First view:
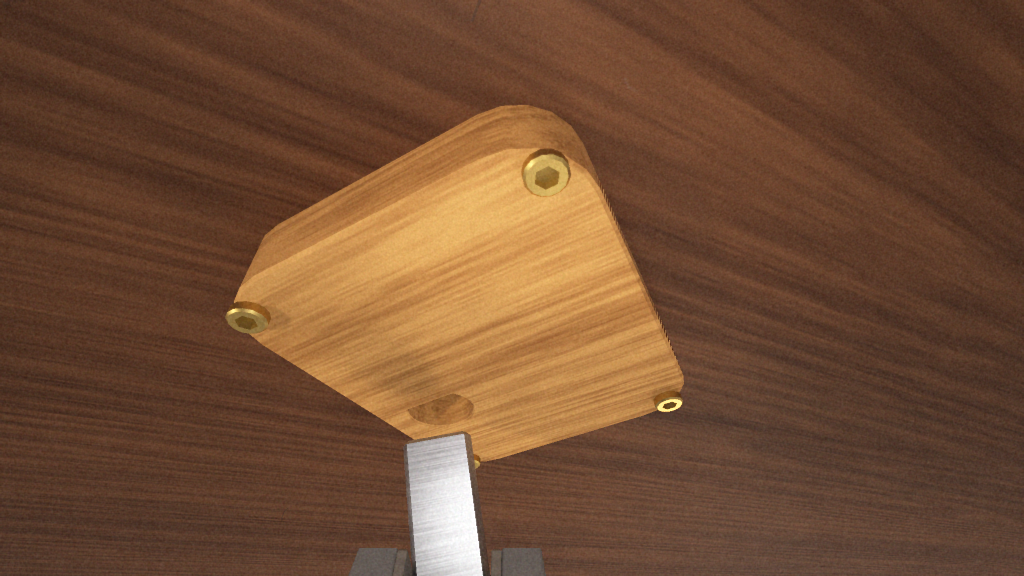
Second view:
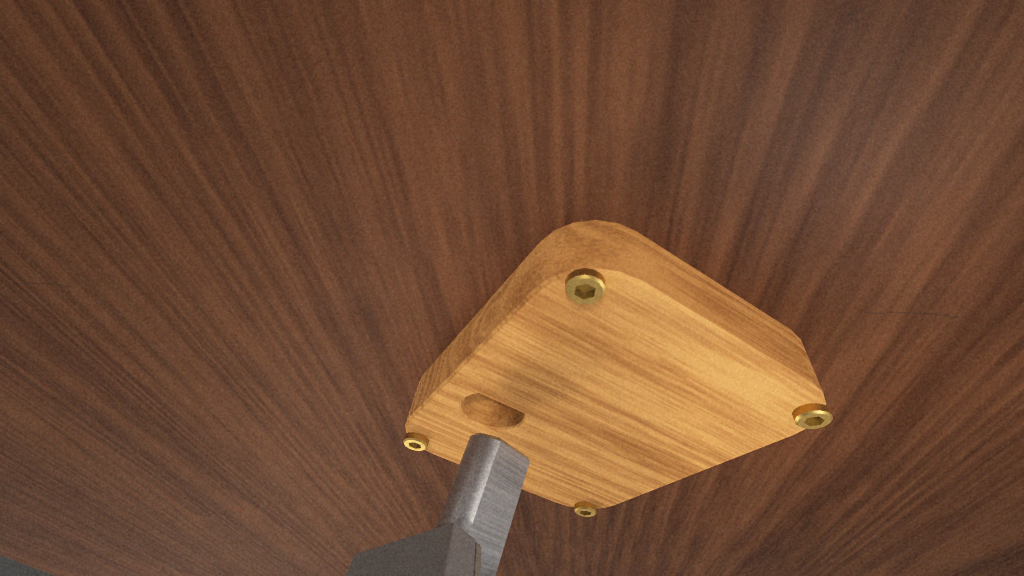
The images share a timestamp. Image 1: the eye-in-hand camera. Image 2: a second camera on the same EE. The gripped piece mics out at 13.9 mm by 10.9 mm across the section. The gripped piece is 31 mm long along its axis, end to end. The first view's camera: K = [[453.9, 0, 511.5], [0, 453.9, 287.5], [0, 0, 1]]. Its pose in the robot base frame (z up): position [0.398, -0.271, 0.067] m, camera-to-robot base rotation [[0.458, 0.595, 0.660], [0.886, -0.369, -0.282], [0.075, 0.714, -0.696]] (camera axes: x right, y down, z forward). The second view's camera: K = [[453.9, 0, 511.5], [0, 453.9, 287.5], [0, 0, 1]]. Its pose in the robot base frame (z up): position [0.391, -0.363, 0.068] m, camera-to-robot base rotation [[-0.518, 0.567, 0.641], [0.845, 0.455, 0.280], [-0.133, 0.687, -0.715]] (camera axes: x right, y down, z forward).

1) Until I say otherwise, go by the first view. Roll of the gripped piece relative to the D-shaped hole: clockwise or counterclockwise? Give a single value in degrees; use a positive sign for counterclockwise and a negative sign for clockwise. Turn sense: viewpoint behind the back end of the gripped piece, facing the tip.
-28

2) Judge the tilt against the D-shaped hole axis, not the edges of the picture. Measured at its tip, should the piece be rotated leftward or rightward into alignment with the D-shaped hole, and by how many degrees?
Rightward, 9°

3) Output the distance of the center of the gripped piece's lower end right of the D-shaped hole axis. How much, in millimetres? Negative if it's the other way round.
-0.6

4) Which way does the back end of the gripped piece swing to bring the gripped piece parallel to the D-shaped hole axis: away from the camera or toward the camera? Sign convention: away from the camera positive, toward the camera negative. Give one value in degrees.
-16

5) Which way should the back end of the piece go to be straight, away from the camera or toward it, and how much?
Toward the camera, 16 degrees.

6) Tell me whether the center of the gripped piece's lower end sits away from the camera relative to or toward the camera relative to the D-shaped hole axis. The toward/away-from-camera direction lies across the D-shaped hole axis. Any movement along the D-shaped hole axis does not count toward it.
Toward

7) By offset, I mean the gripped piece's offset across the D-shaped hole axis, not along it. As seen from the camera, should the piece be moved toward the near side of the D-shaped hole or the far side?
far

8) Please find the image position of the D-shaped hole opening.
(440, 410)

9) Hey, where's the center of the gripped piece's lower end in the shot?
(437, 438)

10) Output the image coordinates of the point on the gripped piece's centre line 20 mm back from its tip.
(448, 547)

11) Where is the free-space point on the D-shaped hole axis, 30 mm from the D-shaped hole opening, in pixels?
(435, 560)

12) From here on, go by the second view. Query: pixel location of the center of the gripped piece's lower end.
(502, 445)

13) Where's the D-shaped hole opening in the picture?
(492, 412)

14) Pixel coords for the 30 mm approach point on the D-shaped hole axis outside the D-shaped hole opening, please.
(465, 558)

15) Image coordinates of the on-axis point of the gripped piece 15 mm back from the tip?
(476, 520)

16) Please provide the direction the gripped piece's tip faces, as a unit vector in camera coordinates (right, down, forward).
[0.32, -0.81, 0.49]

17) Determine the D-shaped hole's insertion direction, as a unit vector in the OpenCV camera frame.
[0.13, -0.69, 0.71]

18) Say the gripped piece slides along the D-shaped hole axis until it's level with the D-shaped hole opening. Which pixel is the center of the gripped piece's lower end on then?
(507, 408)

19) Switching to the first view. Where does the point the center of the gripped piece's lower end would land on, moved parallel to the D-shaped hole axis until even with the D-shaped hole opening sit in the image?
(438, 401)

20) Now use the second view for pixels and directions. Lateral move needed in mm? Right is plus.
-3.3 mm
